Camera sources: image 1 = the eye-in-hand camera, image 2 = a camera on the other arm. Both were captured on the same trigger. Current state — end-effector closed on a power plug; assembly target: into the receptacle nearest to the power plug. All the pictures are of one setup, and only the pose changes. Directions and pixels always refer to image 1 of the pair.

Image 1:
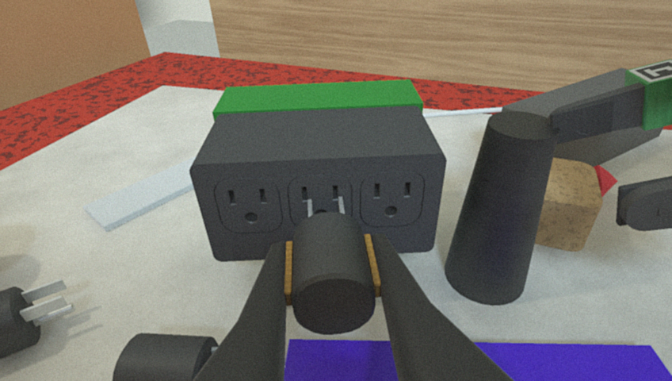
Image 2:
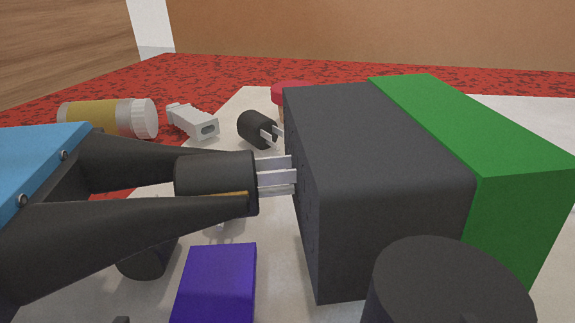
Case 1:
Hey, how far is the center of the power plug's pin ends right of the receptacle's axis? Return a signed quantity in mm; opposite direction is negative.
2
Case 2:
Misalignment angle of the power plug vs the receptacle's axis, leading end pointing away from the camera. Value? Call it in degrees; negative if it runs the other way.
1
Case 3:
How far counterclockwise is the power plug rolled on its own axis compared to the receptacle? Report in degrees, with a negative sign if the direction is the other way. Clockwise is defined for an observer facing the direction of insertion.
1
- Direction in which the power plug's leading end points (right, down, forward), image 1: [-0.07, -0.55, 0.83]

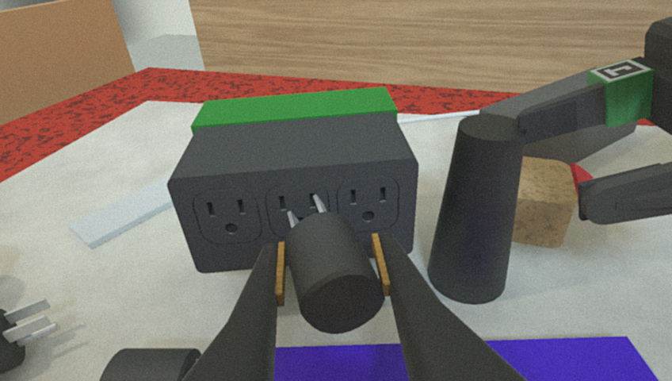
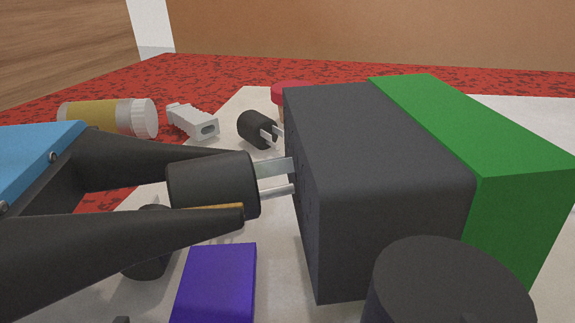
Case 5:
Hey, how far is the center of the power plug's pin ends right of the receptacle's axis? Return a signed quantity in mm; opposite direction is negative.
6
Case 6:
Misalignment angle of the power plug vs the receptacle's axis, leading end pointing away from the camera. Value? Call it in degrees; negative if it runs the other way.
1
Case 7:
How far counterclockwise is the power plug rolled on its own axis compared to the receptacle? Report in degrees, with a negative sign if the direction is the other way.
26
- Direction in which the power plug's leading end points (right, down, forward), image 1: [-0.26, -0.53, 0.81]
